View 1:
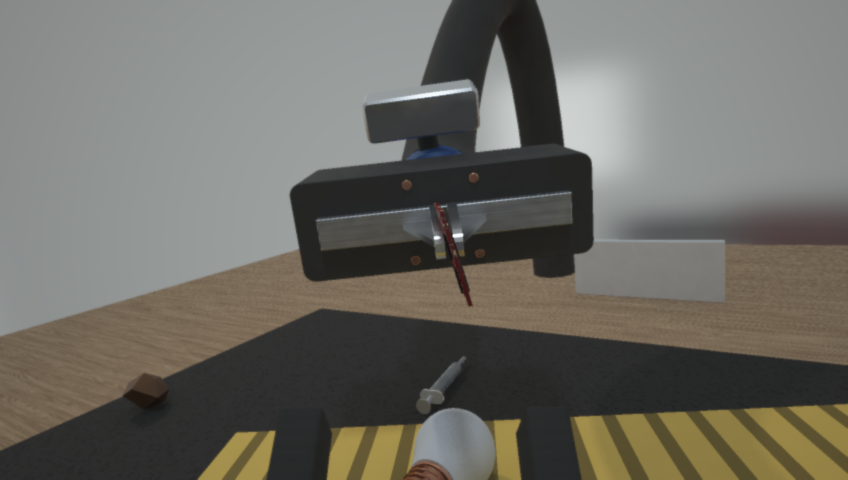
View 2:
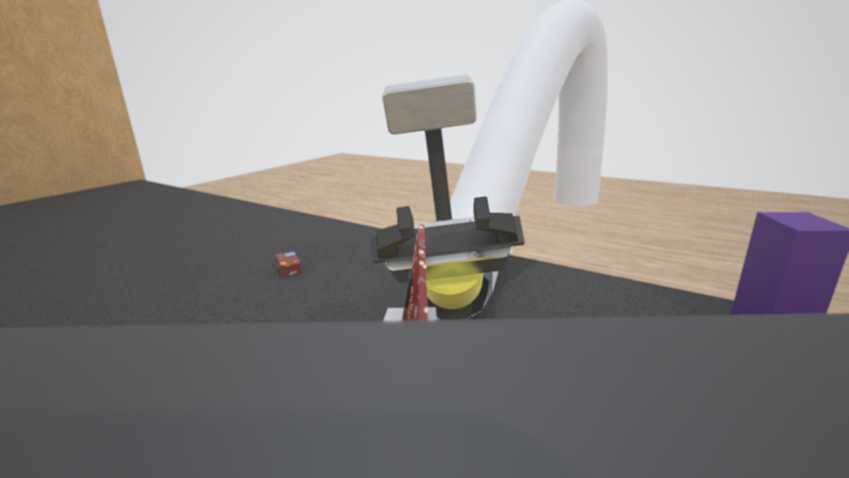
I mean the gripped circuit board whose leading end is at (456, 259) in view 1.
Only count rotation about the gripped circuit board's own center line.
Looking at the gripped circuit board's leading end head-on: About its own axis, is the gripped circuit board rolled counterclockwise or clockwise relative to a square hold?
Counterclockwise
